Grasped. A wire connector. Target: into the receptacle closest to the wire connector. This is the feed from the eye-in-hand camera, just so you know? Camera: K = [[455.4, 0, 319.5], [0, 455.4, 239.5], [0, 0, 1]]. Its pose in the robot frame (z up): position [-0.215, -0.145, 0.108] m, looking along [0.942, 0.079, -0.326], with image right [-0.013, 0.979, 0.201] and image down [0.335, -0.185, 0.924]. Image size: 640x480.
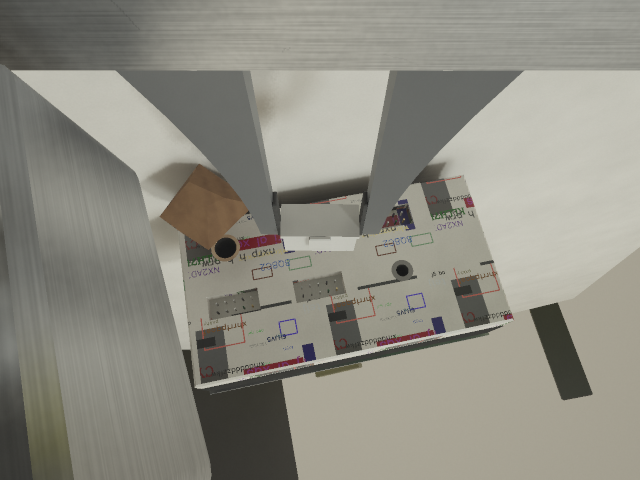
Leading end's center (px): (319, 236)
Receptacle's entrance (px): (319, 286)
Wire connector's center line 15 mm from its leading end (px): (320, 220)
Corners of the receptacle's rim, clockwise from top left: (292, 280), (341, 270), (346, 293), (296, 303)
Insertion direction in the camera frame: [-0.01, 0.34, 0.94]
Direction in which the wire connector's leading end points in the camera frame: [-0.01, 0.34, 0.94]
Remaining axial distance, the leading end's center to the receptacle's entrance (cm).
Unclear from nearly end-on: roughly 4.80 to 7.10 cm. A look from the side would help.
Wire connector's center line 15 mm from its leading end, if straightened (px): (320, 220)
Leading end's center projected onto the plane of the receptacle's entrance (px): (317, 281)
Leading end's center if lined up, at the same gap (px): (321, 243)
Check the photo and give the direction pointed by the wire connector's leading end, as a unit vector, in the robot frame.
[1.00, 0.00, 0.00]
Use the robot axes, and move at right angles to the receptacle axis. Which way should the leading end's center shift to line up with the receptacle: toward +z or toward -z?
+z
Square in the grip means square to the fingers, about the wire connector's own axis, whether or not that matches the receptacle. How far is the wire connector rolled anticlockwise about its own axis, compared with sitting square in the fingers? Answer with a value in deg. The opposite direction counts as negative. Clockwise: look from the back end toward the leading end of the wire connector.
0
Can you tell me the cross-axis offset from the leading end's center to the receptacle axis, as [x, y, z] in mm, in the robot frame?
[0.0, 0.1, 2.9]
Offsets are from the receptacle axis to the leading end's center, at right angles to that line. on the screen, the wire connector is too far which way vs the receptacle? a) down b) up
b
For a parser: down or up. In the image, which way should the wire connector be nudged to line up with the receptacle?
down
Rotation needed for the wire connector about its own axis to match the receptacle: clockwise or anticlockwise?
Anticlockwise
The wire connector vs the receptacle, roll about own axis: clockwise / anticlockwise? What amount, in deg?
Clockwise, 12°
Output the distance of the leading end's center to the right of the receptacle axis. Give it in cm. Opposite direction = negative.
-0.07
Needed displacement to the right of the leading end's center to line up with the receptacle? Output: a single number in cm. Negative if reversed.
0.07
